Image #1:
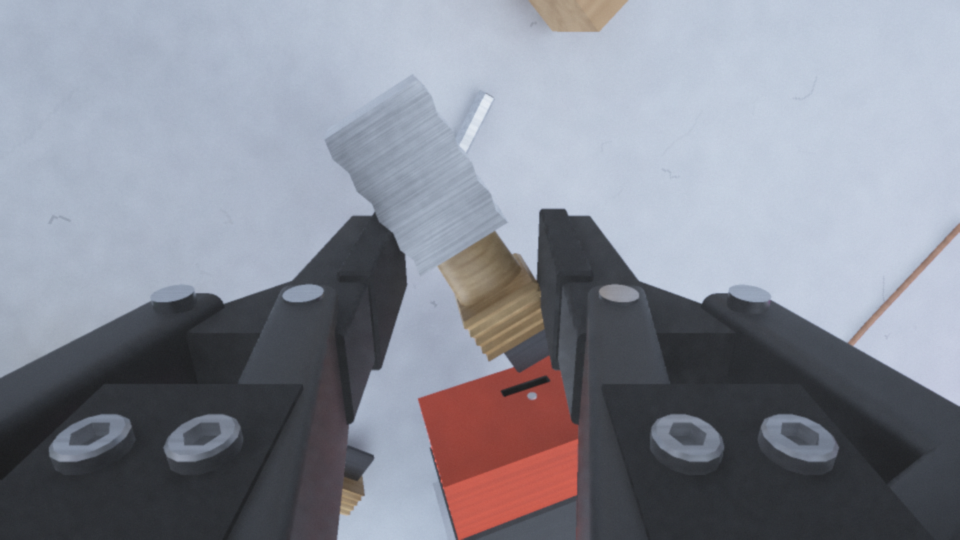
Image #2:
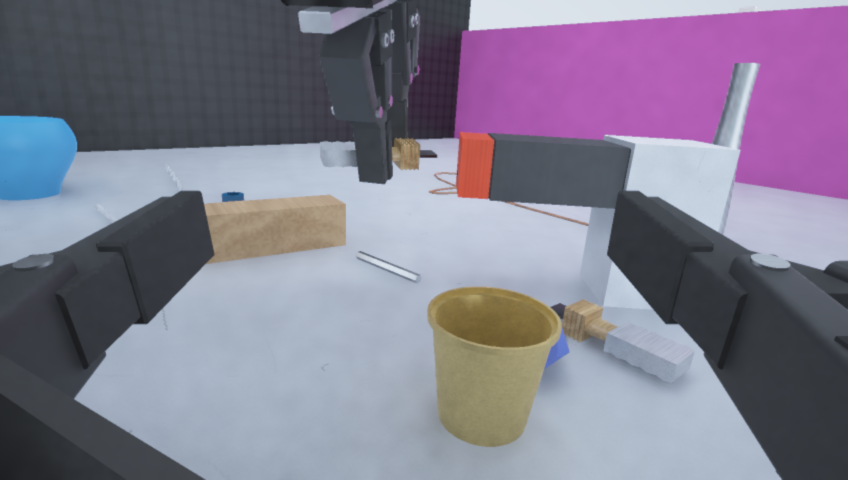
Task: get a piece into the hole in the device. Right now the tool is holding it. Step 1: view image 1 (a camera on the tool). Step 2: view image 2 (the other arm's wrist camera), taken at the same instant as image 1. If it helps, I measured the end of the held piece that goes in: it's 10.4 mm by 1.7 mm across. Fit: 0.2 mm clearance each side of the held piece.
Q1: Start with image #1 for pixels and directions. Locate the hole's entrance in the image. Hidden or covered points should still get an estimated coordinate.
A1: (525,385)
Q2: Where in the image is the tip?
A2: (539,358)
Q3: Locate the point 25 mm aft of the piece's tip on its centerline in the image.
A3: (477,265)
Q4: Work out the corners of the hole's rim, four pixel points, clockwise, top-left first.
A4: (501,390), (546,375), (549,381), (504,396)
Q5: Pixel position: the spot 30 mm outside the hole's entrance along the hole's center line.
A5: (505,267)
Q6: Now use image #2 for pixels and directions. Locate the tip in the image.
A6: (434,153)
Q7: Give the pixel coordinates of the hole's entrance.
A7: (457,172)
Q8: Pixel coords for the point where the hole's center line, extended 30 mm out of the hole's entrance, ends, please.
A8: (400,169)
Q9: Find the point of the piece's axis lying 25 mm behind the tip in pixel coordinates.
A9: (387,154)
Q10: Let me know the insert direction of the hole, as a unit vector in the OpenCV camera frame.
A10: [1.00, 0.07, -0.02]
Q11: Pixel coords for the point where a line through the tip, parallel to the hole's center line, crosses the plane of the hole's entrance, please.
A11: (458,155)
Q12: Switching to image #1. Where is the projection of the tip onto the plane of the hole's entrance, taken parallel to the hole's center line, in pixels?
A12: (547,407)
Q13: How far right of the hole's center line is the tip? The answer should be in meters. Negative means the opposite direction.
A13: +0.0039
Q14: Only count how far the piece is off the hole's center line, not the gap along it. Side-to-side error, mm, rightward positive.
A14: 3.9 mm
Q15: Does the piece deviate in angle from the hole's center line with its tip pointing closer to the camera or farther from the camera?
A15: farther
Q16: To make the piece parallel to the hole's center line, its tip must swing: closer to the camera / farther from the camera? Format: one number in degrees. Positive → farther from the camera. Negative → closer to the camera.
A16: -5
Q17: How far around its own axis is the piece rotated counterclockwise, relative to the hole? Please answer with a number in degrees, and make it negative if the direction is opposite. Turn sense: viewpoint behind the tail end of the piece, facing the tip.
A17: -6
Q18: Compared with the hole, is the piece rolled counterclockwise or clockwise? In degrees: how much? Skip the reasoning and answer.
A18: 6° clockwise
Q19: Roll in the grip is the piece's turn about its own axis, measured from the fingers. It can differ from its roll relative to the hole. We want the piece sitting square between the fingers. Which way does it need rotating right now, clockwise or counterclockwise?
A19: It needs rotating clockwise, by 13°.
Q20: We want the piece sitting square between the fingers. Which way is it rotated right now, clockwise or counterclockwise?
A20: Right now it's rotated counterclockwise, by 13°.
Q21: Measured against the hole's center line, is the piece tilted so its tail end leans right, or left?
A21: left
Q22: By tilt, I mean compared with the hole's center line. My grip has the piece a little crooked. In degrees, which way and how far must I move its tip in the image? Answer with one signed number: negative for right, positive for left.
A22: 20°
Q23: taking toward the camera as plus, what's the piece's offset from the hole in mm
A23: +8.0 mm
